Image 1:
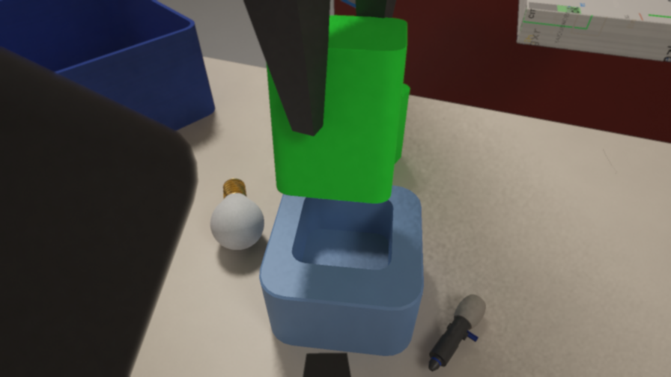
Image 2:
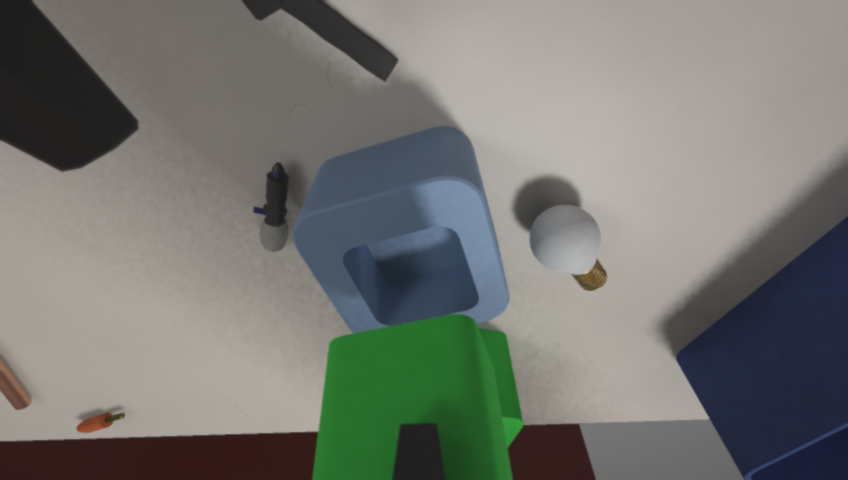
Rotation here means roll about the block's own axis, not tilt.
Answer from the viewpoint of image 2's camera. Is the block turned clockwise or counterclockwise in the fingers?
counterclockwise
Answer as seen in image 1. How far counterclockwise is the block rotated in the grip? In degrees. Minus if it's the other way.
16.9
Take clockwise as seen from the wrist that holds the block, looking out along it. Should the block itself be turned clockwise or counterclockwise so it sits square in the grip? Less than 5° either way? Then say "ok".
clockwise
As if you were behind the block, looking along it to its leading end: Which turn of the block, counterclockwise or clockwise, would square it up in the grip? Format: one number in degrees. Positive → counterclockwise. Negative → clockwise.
-16.9
